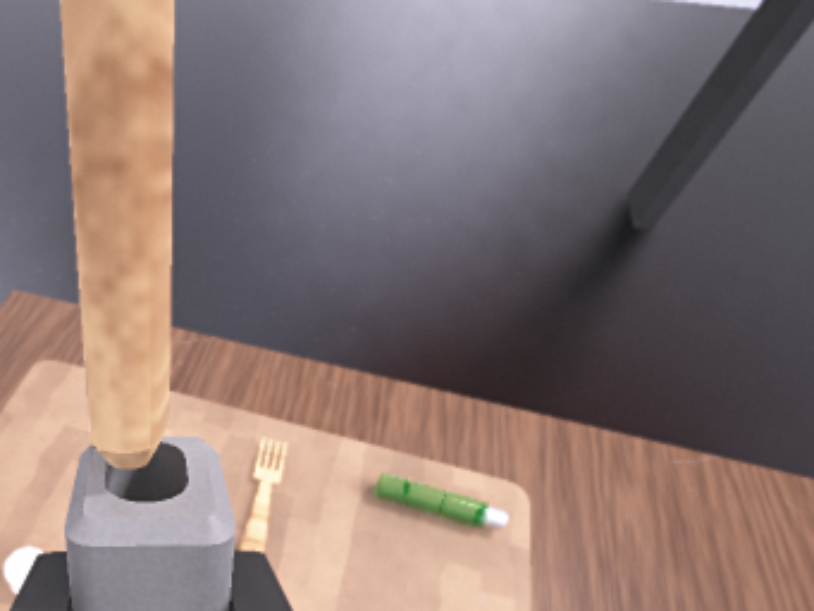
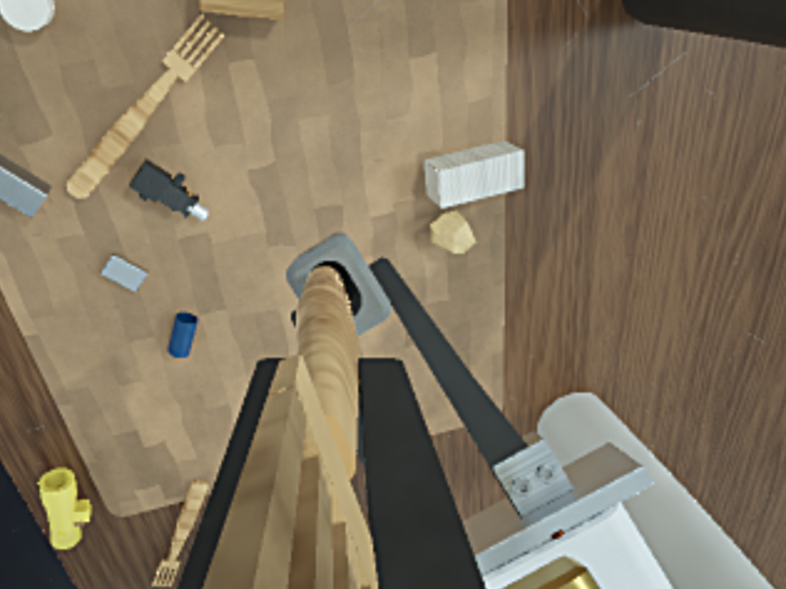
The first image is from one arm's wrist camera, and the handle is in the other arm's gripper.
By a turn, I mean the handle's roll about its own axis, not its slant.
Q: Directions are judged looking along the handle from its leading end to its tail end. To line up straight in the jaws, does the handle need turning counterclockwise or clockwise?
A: Counterclockwise

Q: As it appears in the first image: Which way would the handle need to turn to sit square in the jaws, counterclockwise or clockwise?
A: Clockwise

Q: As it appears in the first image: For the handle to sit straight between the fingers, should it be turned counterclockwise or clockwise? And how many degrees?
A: Clockwise, 20 deg

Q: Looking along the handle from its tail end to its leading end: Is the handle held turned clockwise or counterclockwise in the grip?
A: Counterclockwise
